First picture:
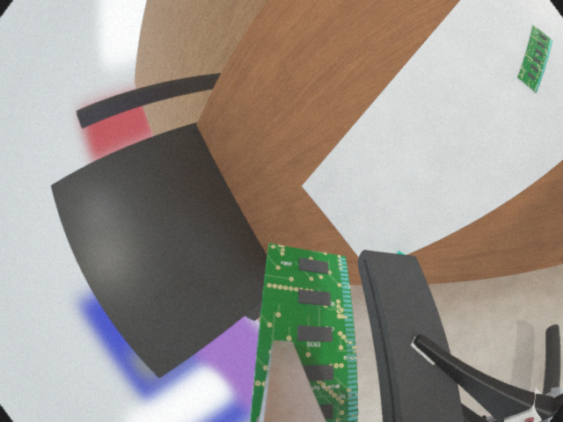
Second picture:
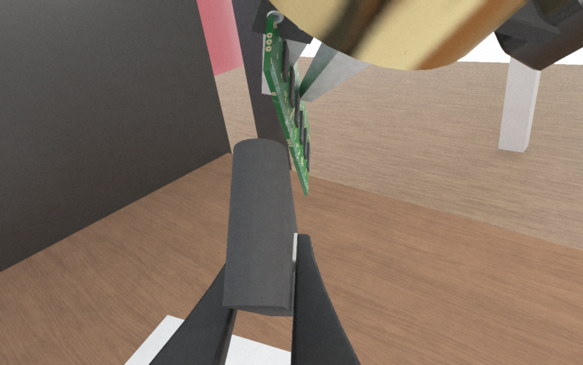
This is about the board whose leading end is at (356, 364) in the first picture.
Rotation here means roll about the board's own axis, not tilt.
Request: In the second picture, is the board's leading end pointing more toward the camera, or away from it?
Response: toward

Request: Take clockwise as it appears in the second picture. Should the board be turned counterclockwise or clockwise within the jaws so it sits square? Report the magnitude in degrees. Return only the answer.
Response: clockwise, 26.1°

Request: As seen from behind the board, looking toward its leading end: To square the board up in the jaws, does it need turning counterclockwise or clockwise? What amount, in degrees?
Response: counterclockwise, 26.1°

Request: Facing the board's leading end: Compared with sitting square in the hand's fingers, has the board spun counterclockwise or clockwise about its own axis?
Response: counterclockwise
